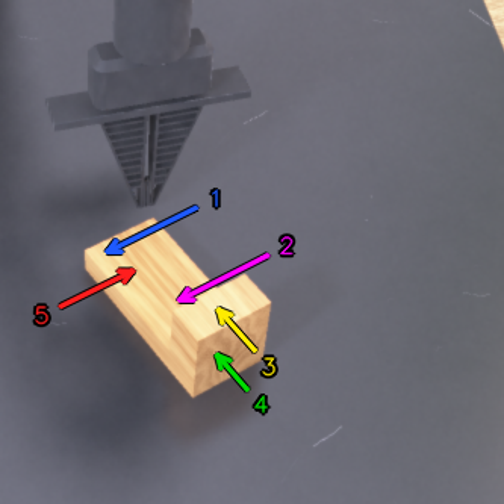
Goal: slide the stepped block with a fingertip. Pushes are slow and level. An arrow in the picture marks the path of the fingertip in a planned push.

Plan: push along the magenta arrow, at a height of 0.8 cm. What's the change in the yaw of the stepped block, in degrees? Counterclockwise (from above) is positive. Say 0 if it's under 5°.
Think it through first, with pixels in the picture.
The push goes from (267, 255) to (180, 299).
In the picture, it goes mostly left.
The center of mass is at (186, 311). Projected to the push's height, it's at (186, 320).
The push's line passes above the center of mass.
Pushing left, above the center of mass, turns it counterclockwise.
Answer: 24
